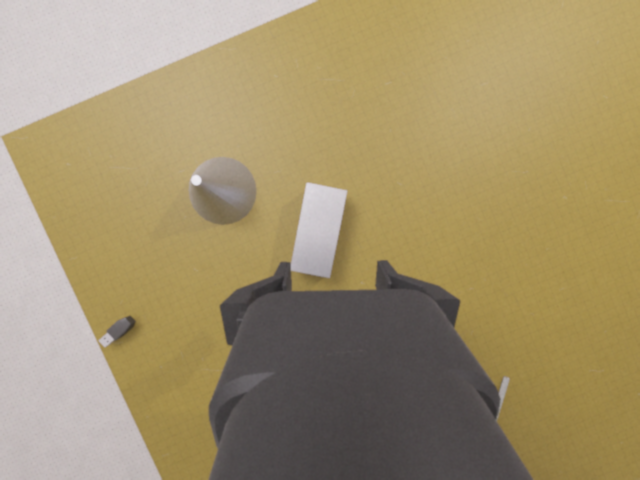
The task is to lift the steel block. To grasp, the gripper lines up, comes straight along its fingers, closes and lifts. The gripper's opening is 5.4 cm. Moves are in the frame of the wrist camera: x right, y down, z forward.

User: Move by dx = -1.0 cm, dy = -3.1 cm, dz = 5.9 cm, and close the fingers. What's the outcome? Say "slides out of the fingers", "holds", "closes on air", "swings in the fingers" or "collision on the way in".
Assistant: holds

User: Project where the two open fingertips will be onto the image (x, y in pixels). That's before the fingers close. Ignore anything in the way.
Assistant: (288, 229) and (350, 228)

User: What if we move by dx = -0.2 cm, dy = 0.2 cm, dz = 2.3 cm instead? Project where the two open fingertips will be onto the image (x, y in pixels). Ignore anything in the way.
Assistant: (291, 272) and (365, 271)

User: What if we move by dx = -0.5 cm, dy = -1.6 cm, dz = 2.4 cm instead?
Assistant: (288, 248) and (362, 247)

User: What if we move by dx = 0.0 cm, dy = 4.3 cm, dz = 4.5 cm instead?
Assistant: (297, 319) and (363, 318)

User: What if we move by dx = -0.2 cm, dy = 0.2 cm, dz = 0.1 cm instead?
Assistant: (289, 277) and (373, 275)

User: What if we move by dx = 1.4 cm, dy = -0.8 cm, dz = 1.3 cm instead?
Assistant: (314, 260) and (392, 259)

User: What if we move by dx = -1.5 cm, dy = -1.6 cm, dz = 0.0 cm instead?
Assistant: (267, 249) and (352, 248)

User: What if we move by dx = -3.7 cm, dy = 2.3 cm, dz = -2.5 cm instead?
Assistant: (219, 323) and (318, 321)
